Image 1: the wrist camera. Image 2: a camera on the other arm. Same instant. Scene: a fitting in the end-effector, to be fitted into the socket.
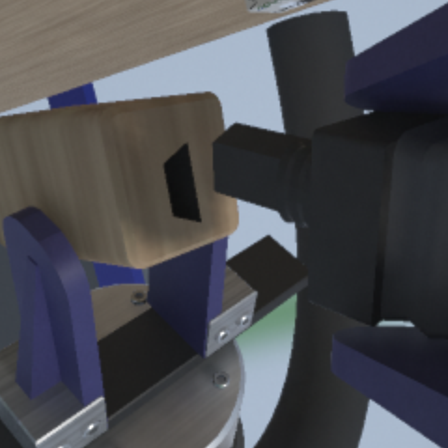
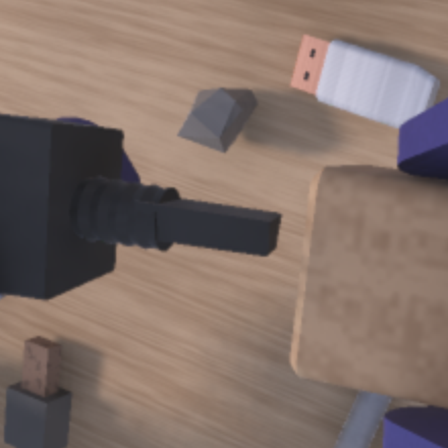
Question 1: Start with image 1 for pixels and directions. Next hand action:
Tilt the fitting's tail end 12° toward the top of the picture and 3° toward the viewer, pivoting on its tip. Move the fitting 4.2 mm toward the bottom of the picture and 1.8 mm toward the viewer. Then slide it straight in.
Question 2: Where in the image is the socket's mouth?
(181, 186)
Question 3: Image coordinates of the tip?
(223, 163)
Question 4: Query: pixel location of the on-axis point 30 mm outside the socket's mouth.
(311, 190)
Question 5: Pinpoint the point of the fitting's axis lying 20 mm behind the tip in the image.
(316, 189)
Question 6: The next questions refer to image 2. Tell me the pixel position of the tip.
(274, 235)
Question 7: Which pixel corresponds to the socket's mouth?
(323, 266)
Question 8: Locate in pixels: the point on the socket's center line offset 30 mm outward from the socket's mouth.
(131, 232)
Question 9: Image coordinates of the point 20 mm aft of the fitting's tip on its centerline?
(139, 215)
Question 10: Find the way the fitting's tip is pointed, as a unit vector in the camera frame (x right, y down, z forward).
[0.99, 0.14, 0.02]
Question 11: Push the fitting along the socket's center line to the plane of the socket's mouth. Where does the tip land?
(332, 245)
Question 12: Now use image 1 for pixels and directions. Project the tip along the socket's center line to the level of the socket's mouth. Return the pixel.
(188, 163)
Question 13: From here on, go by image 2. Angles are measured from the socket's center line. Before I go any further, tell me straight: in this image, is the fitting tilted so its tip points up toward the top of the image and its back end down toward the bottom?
Yes
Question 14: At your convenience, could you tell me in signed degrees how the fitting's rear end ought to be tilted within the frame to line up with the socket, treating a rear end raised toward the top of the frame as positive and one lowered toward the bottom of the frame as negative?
+2°
